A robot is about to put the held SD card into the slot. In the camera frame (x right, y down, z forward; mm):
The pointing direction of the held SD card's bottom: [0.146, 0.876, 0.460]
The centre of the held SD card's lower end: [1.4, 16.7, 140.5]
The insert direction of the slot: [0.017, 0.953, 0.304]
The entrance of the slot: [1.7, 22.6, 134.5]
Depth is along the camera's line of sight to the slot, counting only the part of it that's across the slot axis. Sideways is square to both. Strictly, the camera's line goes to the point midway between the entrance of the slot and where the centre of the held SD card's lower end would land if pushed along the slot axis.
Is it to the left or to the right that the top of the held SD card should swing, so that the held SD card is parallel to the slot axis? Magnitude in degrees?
7.4° right
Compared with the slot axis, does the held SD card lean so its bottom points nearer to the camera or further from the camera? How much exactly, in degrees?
10.1° further
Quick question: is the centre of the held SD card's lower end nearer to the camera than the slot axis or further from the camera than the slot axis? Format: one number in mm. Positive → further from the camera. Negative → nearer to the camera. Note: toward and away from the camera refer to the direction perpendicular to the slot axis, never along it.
8
